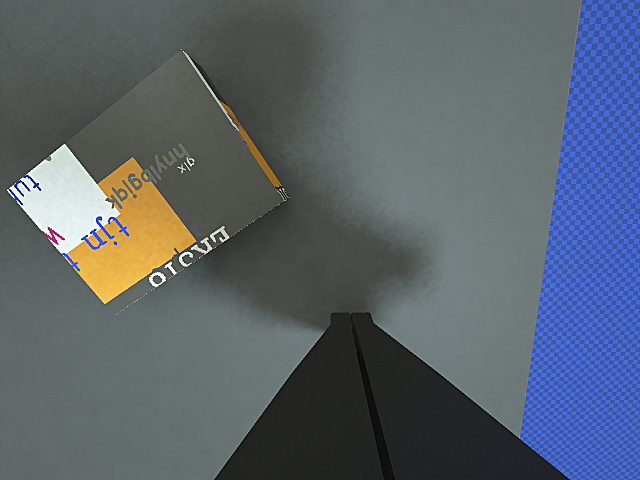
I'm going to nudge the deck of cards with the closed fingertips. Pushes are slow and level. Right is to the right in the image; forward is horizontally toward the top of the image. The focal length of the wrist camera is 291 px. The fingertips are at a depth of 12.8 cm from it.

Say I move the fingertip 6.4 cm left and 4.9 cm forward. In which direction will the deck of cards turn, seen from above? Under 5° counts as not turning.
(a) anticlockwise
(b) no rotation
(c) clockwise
b

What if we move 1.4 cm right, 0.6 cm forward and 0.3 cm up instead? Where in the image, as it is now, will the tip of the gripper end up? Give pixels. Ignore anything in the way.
(385, 322)

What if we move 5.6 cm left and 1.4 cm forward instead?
(221, 300)
